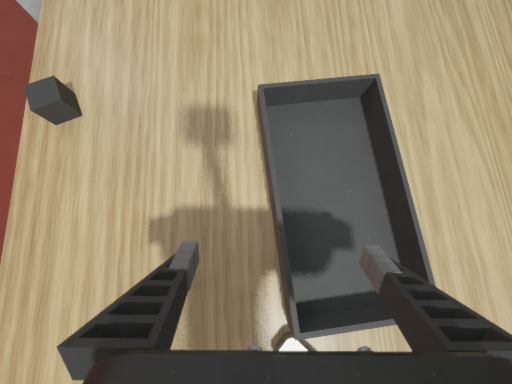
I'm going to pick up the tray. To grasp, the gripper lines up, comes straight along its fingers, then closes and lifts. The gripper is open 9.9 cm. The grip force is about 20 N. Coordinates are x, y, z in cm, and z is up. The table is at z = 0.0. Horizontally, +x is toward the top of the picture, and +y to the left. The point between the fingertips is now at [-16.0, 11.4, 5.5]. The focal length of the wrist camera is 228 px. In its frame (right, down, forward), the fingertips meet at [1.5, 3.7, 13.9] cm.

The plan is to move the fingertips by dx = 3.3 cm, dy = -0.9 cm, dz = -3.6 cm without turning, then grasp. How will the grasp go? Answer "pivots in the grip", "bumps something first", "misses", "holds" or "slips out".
holds

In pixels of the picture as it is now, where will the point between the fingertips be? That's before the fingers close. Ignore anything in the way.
[285, 207]

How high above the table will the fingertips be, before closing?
1.9 cm

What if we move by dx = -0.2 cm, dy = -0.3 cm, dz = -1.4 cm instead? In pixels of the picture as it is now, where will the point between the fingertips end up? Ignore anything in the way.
[282, 255]

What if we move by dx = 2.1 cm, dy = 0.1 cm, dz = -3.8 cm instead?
[272, 223]
